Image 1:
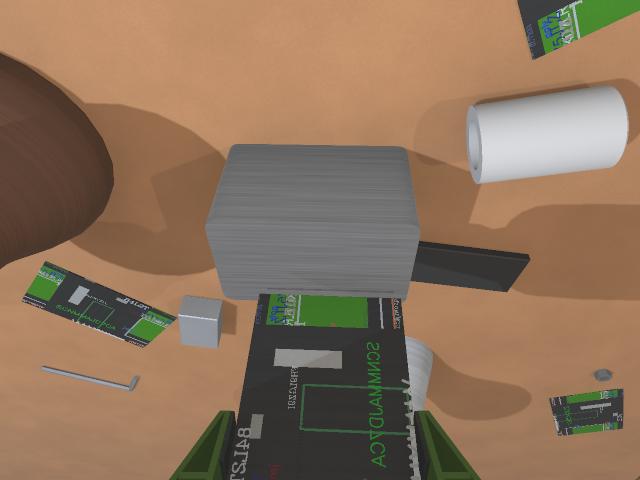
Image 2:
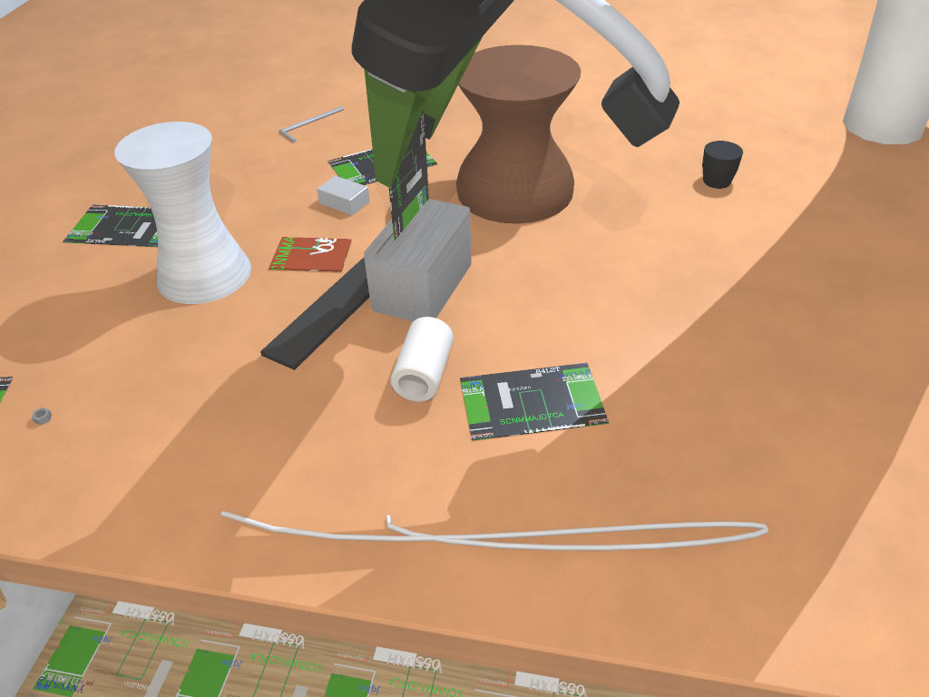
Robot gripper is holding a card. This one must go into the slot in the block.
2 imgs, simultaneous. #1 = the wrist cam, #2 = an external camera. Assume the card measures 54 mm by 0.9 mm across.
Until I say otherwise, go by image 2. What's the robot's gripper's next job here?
Move the card 1.32 cm left and 0.74 cm to the far side. Then slide it straight in.
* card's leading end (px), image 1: (329, 296)
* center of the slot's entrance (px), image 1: (330, 290)
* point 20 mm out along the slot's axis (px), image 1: (328, 330)
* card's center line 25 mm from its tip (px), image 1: (327, 355)
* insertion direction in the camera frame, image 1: [0.04, -0.72, 0.70]
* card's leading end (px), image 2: (412, 219)
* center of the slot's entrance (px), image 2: (394, 231)
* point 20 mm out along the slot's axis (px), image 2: (391, 207)
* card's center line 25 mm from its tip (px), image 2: (409, 187)
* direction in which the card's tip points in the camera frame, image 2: [0.02, 0.73, 0.69]
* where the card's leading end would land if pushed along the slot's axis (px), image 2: (413, 236)
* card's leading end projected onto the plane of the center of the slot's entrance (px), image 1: (330, 267)

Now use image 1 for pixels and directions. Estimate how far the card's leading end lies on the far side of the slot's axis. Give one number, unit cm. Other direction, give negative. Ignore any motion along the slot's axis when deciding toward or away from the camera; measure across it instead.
-1.51
